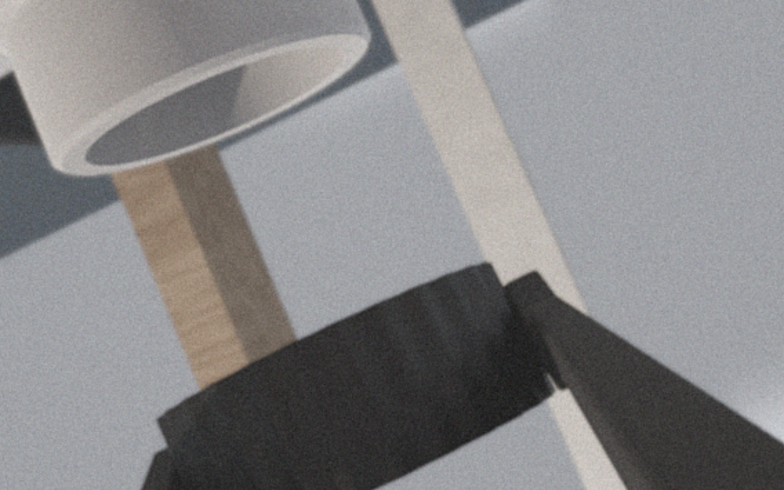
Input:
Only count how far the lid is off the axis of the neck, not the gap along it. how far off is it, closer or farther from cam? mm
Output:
farther, 7.0 mm

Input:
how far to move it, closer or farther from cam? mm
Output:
closer, 7.0 mm

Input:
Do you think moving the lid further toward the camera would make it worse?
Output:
No

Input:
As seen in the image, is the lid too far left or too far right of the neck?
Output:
Too far right

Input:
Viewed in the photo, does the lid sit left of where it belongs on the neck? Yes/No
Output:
No

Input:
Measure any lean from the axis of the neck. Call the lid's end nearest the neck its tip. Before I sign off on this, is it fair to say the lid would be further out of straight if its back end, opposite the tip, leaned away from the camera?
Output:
No

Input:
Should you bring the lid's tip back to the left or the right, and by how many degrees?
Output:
The right, 2°

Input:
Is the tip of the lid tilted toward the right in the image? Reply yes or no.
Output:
no
